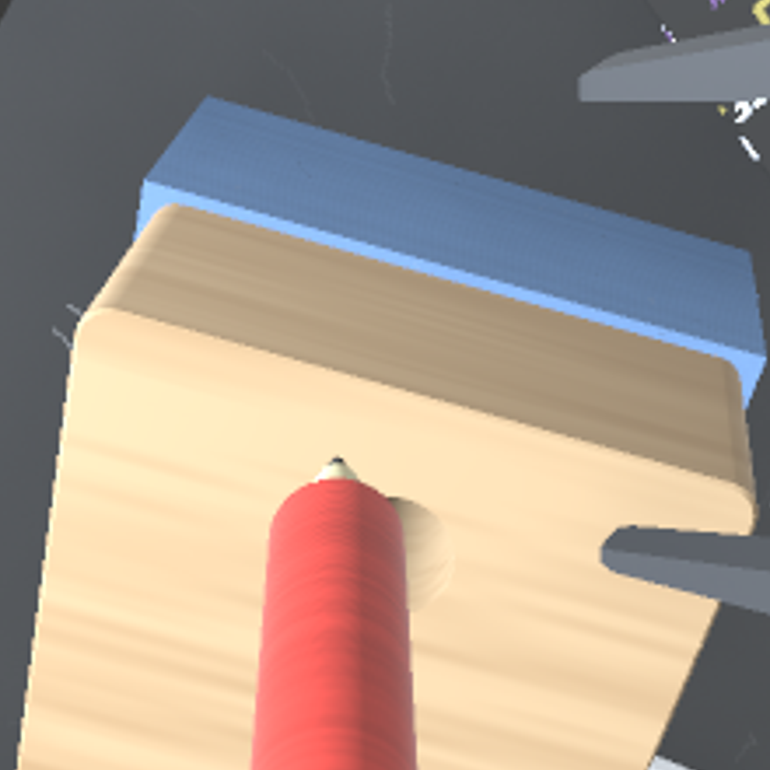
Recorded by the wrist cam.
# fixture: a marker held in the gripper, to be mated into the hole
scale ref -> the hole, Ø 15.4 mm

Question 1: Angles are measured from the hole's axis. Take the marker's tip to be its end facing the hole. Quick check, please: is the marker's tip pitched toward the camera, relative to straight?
No

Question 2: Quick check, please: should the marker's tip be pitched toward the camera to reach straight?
Yes

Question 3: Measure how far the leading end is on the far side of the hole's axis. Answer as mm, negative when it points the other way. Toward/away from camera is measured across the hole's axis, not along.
-11.6

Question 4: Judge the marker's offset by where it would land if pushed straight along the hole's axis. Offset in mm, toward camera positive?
11.6 mm

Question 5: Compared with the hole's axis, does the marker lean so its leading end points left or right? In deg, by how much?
left, 7°

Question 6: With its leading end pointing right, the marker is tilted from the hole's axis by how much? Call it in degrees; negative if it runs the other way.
-7

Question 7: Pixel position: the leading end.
(337, 463)

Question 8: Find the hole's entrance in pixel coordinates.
(389, 557)

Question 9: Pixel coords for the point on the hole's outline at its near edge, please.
(406, 499)

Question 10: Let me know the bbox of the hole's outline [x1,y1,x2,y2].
[326, 496, 453, 615]

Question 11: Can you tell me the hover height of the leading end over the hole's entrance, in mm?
4.4 mm

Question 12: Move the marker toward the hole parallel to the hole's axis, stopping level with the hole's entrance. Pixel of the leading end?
(342, 447)

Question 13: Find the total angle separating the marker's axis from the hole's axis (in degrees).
7°
